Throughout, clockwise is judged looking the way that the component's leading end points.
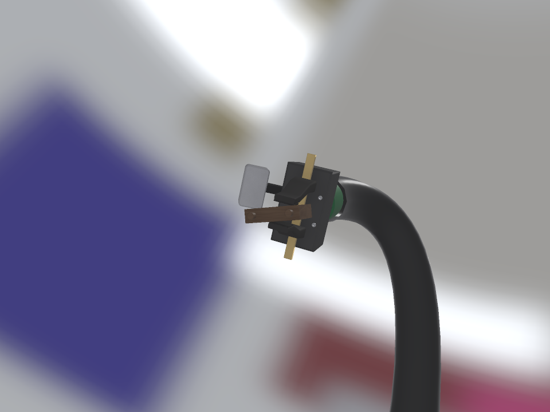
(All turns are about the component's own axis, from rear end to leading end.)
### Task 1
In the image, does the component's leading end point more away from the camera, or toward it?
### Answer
Toward

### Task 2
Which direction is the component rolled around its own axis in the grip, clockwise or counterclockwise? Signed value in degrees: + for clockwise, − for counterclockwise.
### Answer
19
